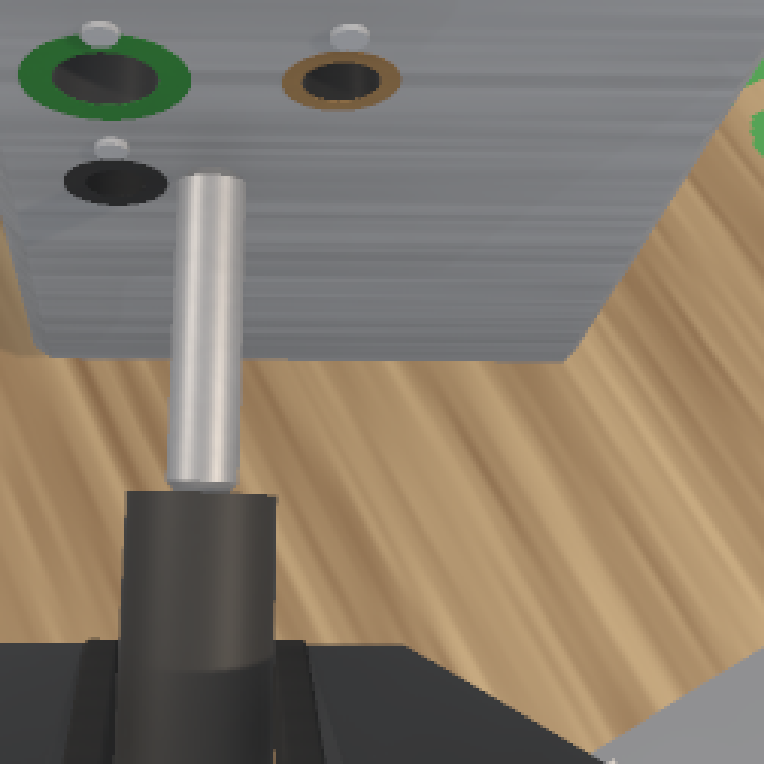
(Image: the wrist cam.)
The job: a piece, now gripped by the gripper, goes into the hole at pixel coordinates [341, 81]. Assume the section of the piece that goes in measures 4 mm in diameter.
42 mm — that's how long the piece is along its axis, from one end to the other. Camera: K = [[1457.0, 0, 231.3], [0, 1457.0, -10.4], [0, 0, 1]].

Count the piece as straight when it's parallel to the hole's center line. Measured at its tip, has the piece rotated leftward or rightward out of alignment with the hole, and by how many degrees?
Rightward, 2°
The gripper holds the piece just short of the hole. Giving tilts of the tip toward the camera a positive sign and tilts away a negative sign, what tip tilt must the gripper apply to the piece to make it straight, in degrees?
-13°
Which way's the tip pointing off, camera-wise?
Toward the camera.
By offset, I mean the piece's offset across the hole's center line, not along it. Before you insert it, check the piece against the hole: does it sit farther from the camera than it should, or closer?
Farther
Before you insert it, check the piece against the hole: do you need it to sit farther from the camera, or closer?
Closer
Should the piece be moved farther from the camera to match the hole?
No
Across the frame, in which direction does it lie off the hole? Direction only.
left
